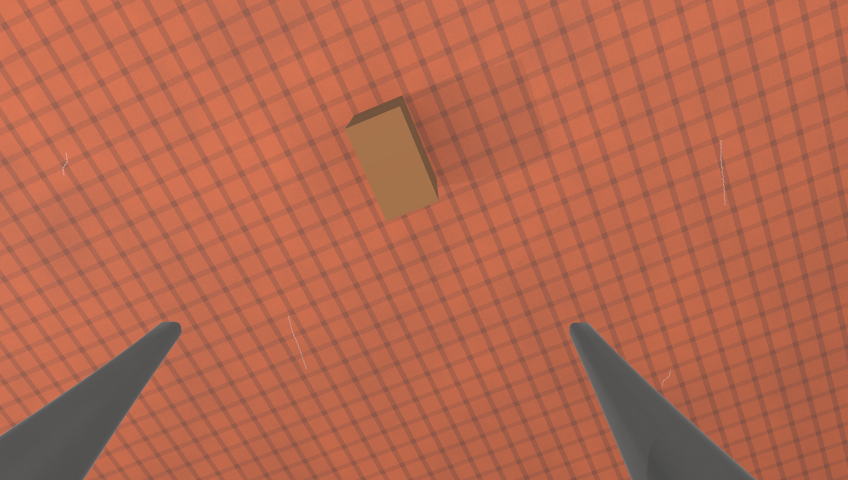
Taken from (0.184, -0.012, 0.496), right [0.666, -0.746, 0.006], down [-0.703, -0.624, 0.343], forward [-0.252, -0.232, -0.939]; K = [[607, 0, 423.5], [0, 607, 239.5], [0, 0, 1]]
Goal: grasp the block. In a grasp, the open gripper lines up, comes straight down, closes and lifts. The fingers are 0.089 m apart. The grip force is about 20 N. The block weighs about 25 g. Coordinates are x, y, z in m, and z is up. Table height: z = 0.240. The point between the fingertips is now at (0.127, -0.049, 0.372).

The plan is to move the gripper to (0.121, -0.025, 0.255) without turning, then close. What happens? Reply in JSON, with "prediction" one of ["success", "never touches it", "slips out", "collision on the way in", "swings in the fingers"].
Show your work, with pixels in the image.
Open fingertips: (229, 164) and (449, 165)
Their height above the table: 0.015 m
Way in: clear.
The fingers overlap it by 0.019 m from their tips.
Width at the pads: 0.021 m
Once gripped, the pads press on it head-on.
Weight: about 25 g
Center of mass: (394, 156), 0.004 m horizontally from the middle of where it's gripped
The pads can hold that.
Answer: {"prediction": "success"}
